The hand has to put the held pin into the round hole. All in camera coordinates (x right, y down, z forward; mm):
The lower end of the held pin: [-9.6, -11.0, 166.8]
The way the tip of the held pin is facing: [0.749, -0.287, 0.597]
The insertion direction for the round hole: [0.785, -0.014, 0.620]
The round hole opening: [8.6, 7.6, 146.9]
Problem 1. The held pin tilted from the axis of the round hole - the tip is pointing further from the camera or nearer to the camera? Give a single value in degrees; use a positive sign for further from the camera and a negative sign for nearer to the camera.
0

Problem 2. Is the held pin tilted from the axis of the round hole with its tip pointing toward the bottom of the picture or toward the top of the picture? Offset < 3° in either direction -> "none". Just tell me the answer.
Up

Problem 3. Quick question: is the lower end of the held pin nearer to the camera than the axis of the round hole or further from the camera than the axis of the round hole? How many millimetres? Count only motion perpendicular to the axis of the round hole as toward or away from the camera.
27 mm further

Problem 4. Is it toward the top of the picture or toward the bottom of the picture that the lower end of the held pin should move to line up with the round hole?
Down
